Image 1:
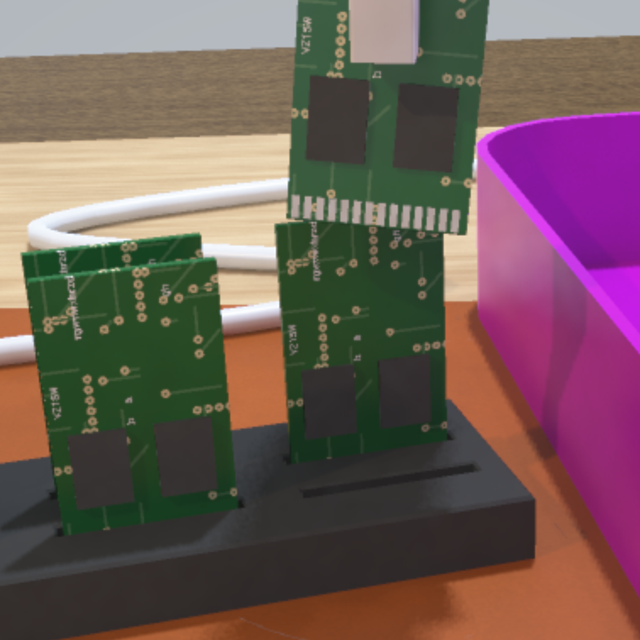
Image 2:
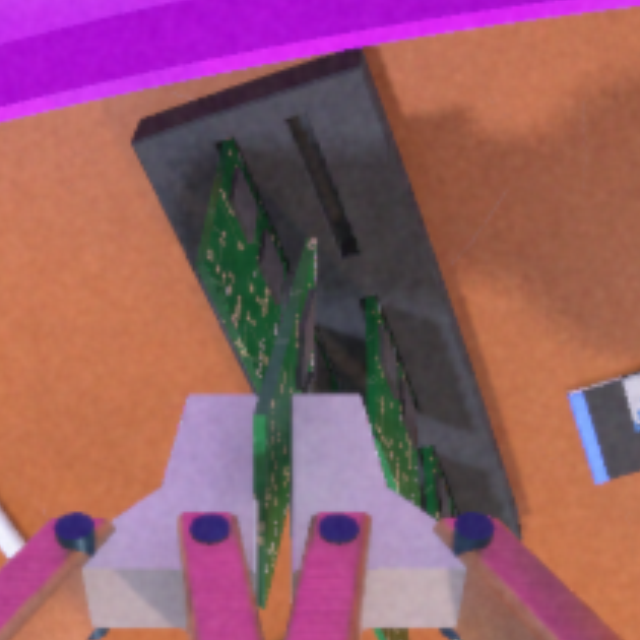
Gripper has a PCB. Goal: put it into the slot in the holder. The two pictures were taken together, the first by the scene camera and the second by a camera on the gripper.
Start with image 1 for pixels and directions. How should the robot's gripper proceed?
Tilt the PCB's tail end 6 degrees to the left and 5 degrees toward the viewer, pivoting on its tip. Twist it 21 degrees anticlockwise, as seen from its tail end. Shift the PCB 0.9 mm to the right and 1.7 mm toward the viewer. Then slide it straight in.
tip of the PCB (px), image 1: (376, 226)
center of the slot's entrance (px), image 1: (390, 479)
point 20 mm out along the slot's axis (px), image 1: (387, 372)
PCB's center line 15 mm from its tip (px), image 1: (383, 132)
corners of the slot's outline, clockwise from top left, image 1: (300, 488), (472, 461), (479, 469), (305, 497)
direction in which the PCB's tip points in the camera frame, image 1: [-0.07, 0.93, 0.37]
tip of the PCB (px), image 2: (309, 324)
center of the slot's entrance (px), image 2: (324, 188)
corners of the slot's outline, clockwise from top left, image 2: (286, 120), (304, 114), (359, 253), (342, 258)
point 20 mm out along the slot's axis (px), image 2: (322, 240)
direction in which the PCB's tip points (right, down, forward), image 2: [0.15, -0.52, 0.84]
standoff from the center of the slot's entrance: 44.8 mm
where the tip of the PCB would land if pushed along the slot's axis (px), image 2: (315, 193)
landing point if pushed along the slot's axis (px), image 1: (385, 475)
